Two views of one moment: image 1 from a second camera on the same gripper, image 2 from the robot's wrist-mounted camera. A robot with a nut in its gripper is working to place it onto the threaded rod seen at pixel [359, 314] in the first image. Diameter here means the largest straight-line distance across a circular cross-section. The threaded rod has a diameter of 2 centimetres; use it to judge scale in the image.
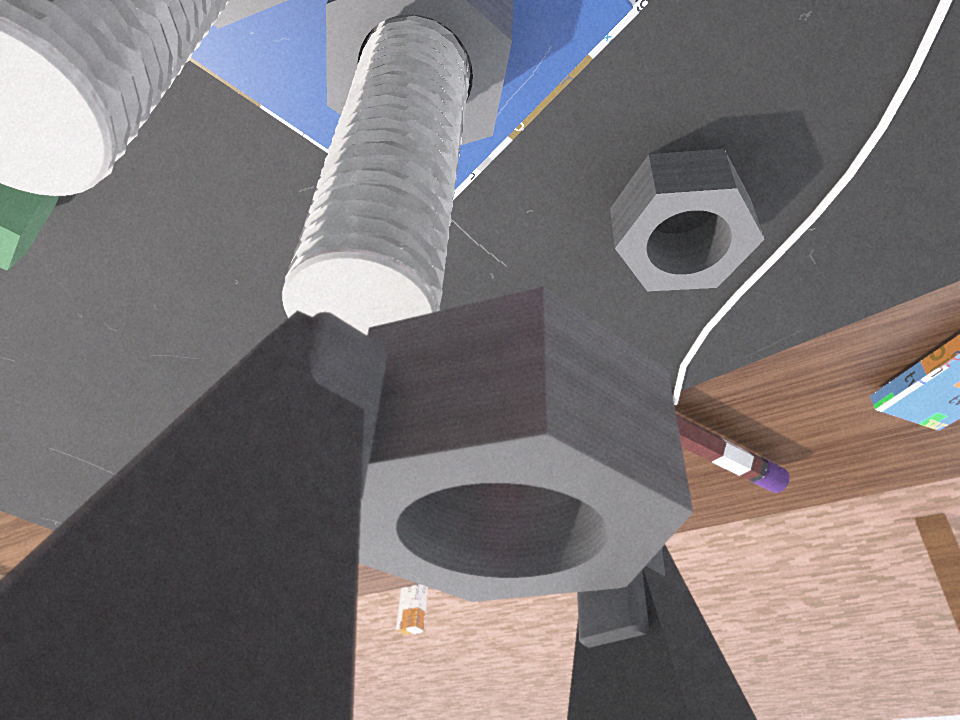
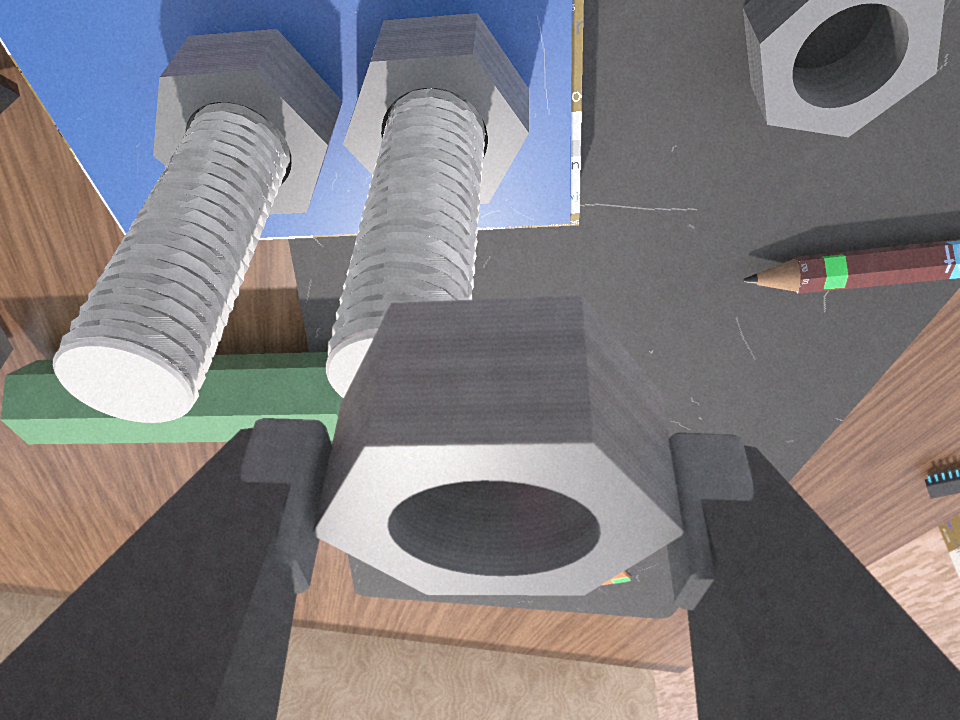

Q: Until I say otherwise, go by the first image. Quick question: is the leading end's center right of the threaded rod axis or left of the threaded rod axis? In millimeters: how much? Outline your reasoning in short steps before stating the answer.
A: Leading end at [504, 399], threaded rod at [359, 314]
Gap along the axis ≈ 10.5 mm
Pushed straight on, it lands at [507, 332]
Its miss has a component of 148.3 px right
Scale that way ≈ 8.04 px/mm
Offset = 148.3 / 8.04 = 18.4 mm
Final answer: Right, 18.4 mm
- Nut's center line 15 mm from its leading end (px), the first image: [502, 517]
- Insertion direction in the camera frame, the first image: [0.05, -0.77, 0.64]
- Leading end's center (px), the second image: [497, 396]
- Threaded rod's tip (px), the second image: [394, 381]
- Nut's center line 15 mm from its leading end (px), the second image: [494, 515]
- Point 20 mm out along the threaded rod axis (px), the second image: [372, 512]
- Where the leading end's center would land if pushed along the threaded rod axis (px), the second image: [500, 329]

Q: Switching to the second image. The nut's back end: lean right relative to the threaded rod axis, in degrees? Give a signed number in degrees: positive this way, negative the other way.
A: 0

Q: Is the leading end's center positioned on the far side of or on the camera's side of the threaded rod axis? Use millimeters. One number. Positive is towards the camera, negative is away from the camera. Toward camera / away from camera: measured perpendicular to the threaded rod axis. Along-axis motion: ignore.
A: 13.0

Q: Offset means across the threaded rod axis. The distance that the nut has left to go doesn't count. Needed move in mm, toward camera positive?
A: -13.0 mm
